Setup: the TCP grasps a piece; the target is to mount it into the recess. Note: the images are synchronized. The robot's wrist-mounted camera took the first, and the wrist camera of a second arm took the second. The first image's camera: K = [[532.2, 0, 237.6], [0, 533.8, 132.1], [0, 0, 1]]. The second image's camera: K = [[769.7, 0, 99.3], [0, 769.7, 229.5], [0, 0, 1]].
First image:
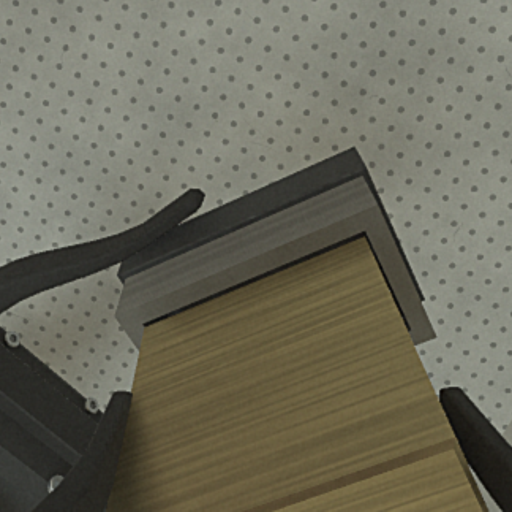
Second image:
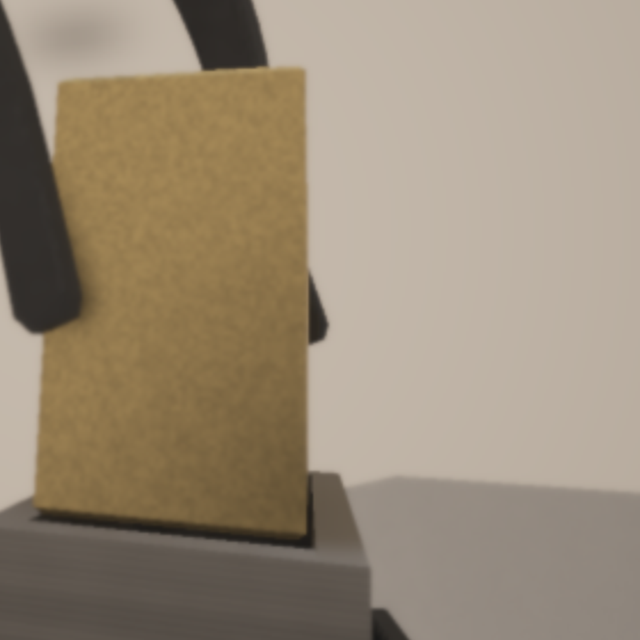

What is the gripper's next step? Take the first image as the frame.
It's lined up and straight, so guide it straight in.

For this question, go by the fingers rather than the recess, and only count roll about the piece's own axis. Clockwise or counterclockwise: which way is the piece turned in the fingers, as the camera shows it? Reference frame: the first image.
counterclockwise

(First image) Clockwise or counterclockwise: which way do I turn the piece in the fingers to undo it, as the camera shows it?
clockwise
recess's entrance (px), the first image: (277, 327)
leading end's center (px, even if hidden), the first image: (277, 328)
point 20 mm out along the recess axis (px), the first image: (287, 409)
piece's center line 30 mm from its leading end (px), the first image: (294, 466)
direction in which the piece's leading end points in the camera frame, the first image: [-0.02, -0.35, 0.94]
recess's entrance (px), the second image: (199, 492)
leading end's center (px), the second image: (198, 489)
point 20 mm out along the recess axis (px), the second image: (203, 325)
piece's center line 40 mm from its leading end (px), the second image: (206, 166)
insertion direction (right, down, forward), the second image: [-0.04, 0.99, -0.16]
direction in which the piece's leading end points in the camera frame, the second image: [-0.05, 0.98, -0.17]
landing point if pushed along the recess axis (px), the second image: (198, 492)
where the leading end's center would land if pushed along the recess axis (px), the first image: (277, 326)

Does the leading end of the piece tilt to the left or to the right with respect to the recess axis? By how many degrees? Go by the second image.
0°
